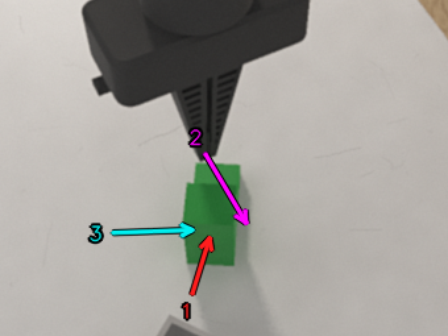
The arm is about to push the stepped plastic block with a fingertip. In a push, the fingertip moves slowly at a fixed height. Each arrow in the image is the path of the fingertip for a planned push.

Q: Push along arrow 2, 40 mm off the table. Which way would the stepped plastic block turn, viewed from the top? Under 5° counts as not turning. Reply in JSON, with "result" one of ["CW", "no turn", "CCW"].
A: {"result": "CW"}
